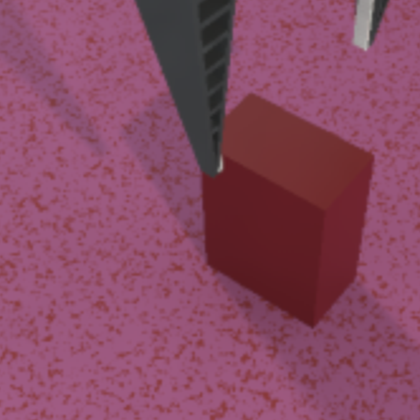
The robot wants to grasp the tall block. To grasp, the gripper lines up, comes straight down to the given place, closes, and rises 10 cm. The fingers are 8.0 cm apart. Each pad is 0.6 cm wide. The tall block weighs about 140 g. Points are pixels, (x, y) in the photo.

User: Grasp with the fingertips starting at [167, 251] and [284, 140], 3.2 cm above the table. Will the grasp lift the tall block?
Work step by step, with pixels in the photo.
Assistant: Way in: clear.
The fingers overlap it by 4.7 cm from their tips.
Width at the pads: 3.2 cm
Once gripped, the pads press on it head-on.
Weight: about 140 g
Center of mass: [283, 214], 2.9 cm horizontally from the middle of where it's gripped
The pads can hold that.
Answer: Yes.
